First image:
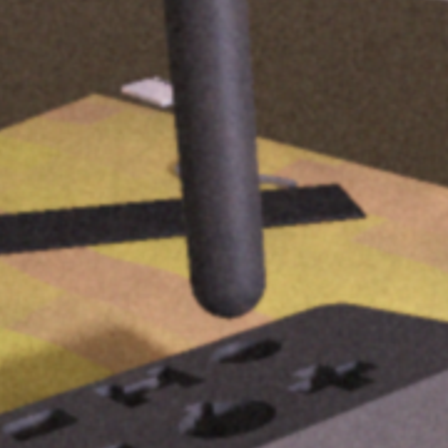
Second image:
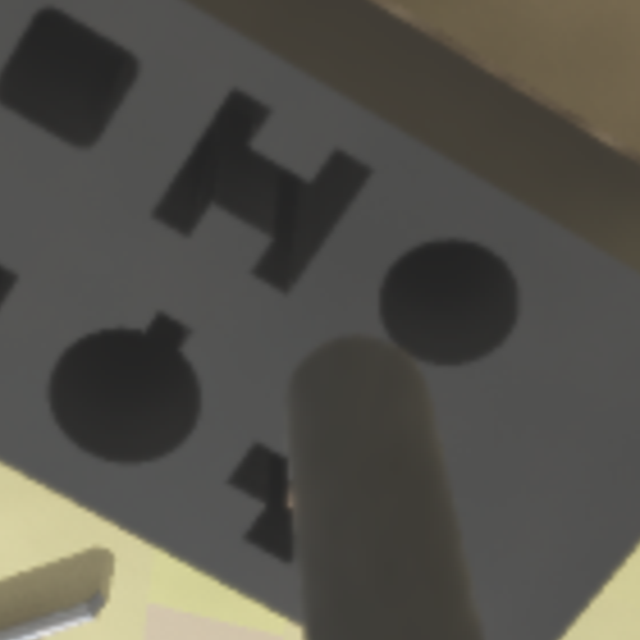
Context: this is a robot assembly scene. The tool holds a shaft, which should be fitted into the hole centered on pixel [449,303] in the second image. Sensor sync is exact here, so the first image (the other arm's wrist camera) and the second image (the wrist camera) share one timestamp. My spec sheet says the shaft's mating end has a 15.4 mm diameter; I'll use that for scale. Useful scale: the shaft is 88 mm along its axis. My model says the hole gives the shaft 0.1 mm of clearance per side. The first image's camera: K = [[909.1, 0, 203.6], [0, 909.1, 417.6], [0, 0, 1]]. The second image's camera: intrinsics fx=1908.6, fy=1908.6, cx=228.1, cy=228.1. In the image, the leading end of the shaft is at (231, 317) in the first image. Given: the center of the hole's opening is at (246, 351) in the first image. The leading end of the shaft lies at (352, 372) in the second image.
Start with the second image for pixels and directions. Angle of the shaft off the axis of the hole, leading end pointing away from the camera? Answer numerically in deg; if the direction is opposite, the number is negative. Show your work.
Leading end at (352, 372)
30 mm back along its center line: (376, 535)
If it were straight, that would be at (349, 523)
The difference has a component of 13.5 px further from the camera
At about 9.22 px/mm, that's 13.5 / 9.22 = 1.5 mm
Its rear end leans asin(1.5 / 30) = 3° that way, so its leading end points nearer to the camera
=> -3
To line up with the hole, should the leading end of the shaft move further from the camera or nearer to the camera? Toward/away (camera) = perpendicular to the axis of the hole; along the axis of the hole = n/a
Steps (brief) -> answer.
The second image: leading end at (352, 372), hole at (449, 303)
The first image: leading end at (231, 317), hole at (246, 351)
Let g be the gap along the axis, d the offset away from the second image's camera, and s the offset to the right in the second image
s ≈ -10.8 mm
In the second image it looks 6.5 mm out along the axis: 0.43 g + 0.9 d + 0.05 s = 6.5
In the first image it looks 7.2 mm out along the axis: 0.96 g - 0.12 d + 0.27 s = 7.2
Solving: g = 10.9 mm, d = 2.6 mm
=> nearer
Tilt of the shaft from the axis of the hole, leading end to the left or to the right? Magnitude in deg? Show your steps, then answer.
Leading end at (352, 372)
30 mm back along its center line: (376, 535)
If it were straight, that would be at (349, 523)
The difference has a component of 27.1 px to the right
At about 10.79 px/mm, that's 27.1 / 10.79 = 2.5 mm
Its rear end leans asin(2.5 / 30) = 5° that way, so its leading end points to the left
=> left, 5 degrees
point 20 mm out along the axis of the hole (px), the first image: (232, 261)
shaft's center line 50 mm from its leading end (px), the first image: (209, 54)
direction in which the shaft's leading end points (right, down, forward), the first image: [0.09, 0.95, 0.30]
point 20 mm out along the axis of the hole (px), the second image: (456, 388)
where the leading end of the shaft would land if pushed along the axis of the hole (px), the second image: (352, 327)
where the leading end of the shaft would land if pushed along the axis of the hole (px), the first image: (239, 368)
